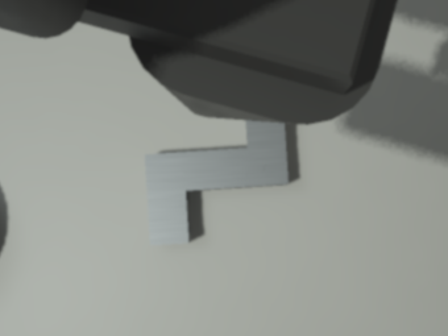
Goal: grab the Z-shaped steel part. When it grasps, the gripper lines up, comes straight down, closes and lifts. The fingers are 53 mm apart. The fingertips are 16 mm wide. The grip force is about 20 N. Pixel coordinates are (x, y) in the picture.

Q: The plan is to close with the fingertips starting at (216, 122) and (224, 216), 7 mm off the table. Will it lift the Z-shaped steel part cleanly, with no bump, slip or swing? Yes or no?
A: Yes
